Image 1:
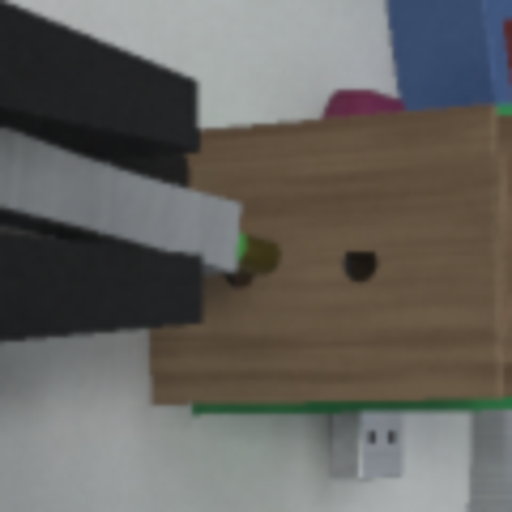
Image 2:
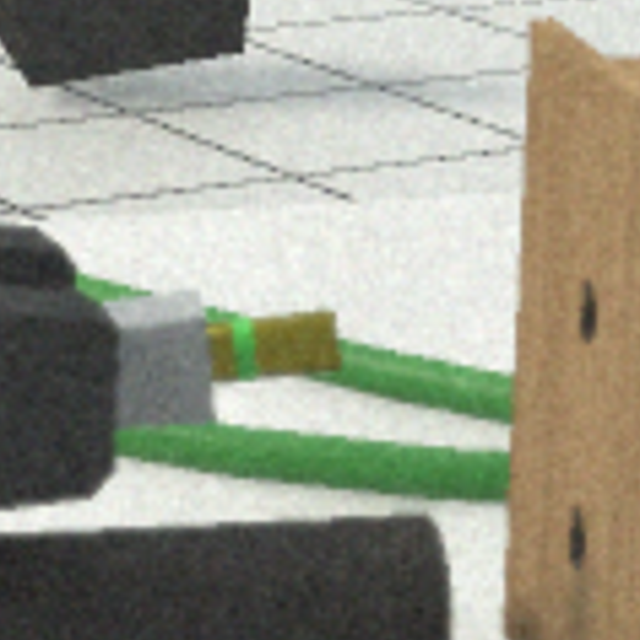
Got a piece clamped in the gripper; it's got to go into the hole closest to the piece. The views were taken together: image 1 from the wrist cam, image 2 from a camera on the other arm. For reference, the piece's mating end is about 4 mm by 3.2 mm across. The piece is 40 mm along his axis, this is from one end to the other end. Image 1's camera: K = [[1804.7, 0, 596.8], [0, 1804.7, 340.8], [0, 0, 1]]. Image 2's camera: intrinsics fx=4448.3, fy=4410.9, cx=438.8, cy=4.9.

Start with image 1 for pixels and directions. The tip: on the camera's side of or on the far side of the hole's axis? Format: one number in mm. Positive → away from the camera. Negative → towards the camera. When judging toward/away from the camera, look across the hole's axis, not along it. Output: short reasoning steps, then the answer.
Image 1: tip at (265, 256), hole at (360, 263)
Image 2: tip at (337, 339), hole at (587, 311)
Let g be the gap along the axis, d the offset away from image 1's camera, and s the offset downward in image 1
s ≈ 0.2 mm
In image 1 it looks 9.5 mm out along the axis: 0.5 g + 0.87 d = 9.5
In image 2 it looks 16.0 mm out along the axis: 0.96 g + 0.11 d - 0.26 s = 16.0
Solving: g = 16.6 mm, d = 1.4 mm
So: +1.4
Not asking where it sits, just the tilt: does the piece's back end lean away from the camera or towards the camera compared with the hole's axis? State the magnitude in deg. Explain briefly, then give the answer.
Tip at (265, 256)
30 mm back along its center line: (40, 189)
If it were straight, that would be at (72, 237)
The difference has a component of 41.1 px away from the camera
At about 9.37 px/mm, that's 41.1 / 9.37 = 4.4 mm
Its back end leans asin(4.4 / 30) = 8° that way, so its tip points towards the camera
So: Away, 8 deg
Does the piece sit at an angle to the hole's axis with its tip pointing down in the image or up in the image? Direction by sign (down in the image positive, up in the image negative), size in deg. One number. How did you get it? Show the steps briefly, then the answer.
Tip at (265, 256)
30 mm back along its center line: (40, 189)
If it were straight, that would be at (72, 237)
The difference has a component of 44.9 px up in the image
At about 11.61 px/mm, that's 44.9 / 11.61 = 3.9 mm
Its back end leans asin(3.9 / 30) = 7° that way, so its tip points down in the image
So: +7
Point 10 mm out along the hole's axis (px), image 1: (311, 258)
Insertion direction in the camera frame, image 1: [0.38, 0.01, 0.92]
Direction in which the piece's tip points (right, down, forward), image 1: [0.50, 0.15, 0.85]
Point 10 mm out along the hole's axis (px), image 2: (437, 315)
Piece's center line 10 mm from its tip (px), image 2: (181, 357)
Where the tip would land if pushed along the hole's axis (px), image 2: (586, 331)
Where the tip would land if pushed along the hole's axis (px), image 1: (349, 264)
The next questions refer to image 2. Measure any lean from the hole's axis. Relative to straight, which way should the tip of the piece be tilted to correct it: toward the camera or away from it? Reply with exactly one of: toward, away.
away
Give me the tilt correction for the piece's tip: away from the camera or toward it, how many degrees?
Away from the camera, 10°
